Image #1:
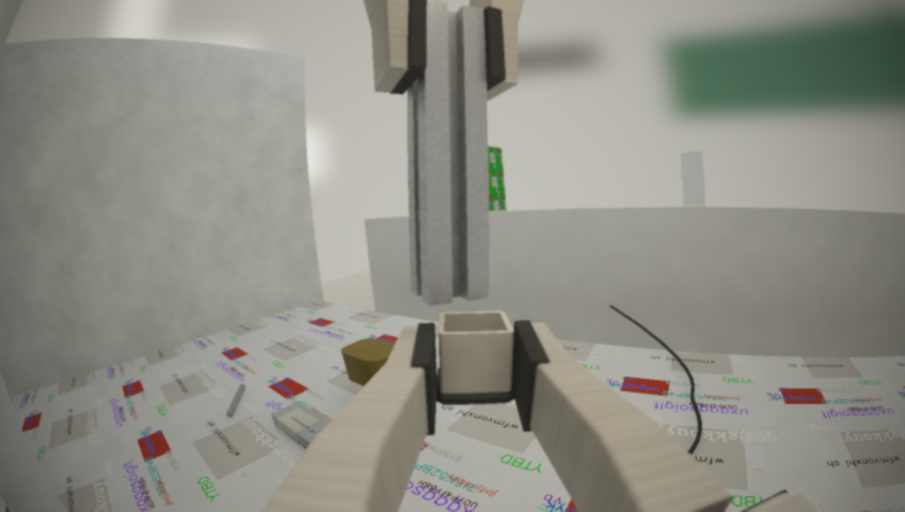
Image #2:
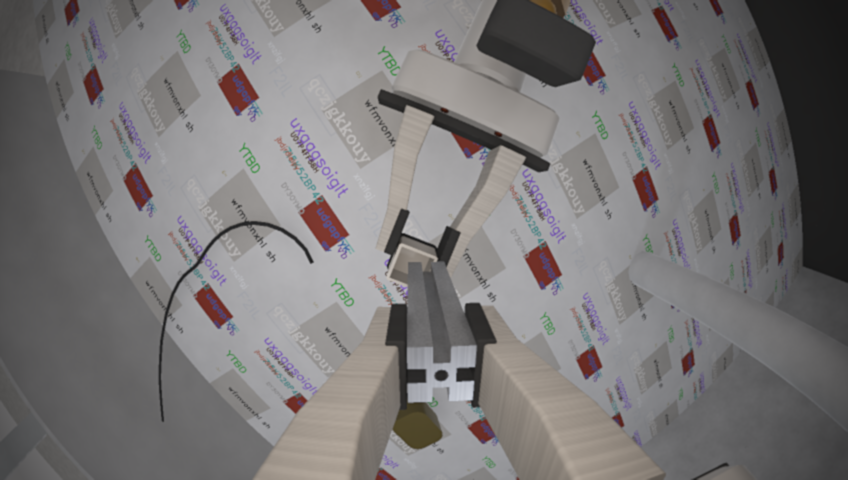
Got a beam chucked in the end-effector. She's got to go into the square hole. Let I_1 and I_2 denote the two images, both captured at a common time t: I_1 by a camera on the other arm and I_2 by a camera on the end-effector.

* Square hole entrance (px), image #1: (474, 321)
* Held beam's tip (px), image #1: (448, 294)
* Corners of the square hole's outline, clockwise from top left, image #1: (444, 313), (499, 312), (508, 330), (443, 332)
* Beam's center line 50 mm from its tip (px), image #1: (445, 142)
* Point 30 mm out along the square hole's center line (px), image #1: (473, 233)
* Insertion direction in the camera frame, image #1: [0.02, 0.99, 0.13]
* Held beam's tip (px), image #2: (426, 279)
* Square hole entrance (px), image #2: (411, 268)
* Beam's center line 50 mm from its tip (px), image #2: (431, 314)
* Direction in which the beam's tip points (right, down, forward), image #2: [-0.04, -0.19, 0.98]
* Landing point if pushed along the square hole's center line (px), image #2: (425, 273)
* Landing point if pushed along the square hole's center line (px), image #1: (448, 322)
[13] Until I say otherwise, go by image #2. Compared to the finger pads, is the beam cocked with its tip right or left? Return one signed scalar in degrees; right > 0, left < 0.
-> -1
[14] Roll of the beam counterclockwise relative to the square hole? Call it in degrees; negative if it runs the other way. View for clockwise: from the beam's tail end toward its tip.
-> +22
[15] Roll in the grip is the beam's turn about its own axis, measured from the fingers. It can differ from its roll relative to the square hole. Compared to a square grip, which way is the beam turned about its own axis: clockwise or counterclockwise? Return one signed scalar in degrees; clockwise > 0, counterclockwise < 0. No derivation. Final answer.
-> 0
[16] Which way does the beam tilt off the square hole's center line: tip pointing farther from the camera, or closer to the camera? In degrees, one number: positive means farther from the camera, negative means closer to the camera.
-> +1
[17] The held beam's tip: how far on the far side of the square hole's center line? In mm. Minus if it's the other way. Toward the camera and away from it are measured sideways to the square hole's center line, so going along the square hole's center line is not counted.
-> +3.7
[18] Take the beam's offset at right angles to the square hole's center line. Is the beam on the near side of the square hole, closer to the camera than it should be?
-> No
